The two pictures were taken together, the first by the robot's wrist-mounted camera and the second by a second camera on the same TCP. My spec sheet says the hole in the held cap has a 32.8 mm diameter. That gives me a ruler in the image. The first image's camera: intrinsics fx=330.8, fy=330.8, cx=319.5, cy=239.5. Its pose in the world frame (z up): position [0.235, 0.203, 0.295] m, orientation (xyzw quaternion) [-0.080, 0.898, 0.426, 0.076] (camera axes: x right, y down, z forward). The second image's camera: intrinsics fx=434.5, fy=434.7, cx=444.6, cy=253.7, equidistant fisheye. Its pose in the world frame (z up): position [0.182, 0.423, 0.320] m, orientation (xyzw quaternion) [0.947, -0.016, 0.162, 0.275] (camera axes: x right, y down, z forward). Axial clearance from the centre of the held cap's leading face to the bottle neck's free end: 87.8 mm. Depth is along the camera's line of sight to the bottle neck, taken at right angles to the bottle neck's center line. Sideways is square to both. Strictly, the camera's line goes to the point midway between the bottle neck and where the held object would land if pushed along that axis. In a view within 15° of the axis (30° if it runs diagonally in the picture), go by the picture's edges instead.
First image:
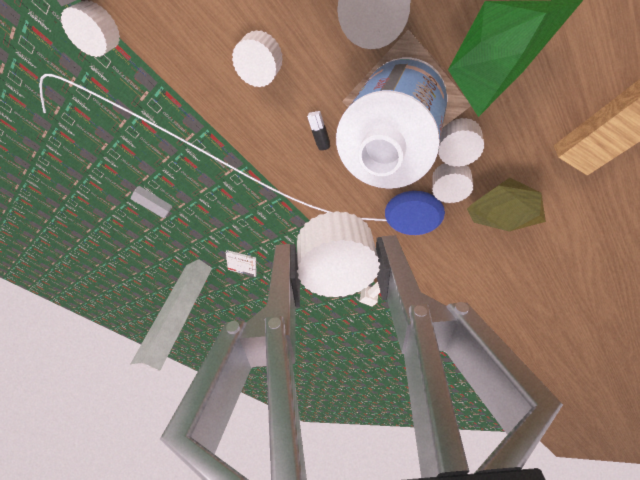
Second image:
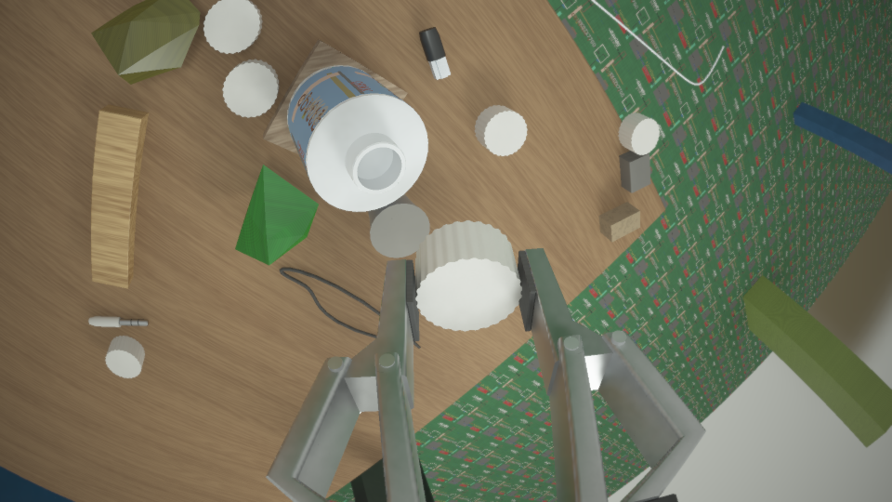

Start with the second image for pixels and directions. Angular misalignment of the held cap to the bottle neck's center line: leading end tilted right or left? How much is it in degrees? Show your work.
Leading end at [464, 259]
20 mm back along its center line: [469, 297]
If it were straight, that would be at [490, 292]
The difference has a component of 20.0 px left
At about 2.8 px/mm, that's 20.0 / 2.8 = 7.1 mm
Its tail end leans asin(7.1 / 20) = 21° that way, so its leading end points right
So: 21° right
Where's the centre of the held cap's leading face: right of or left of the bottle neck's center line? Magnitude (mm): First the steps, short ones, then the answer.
Leading end at [464, 259], bottle neck at [379, 169]
Gap along the axis ≈ 87.8 mm
Pushed straight on, it lands at [387, 165]
Its miss has a component of 8.1 px right
Scale that way ≈ 1.86 px/mm
Offset = 8.1 / 1.86 = 4.4 mm
So: 4.4 mm right
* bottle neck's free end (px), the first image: [379, 157]
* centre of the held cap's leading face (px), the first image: [334, 241]
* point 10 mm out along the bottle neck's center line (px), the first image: [376, 164]
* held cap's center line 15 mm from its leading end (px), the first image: [337, 262]
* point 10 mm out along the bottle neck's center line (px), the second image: [385, 177]
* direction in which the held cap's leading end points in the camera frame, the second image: [-0.06, -0.66, 0.74]
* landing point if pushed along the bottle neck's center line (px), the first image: [373, 157]
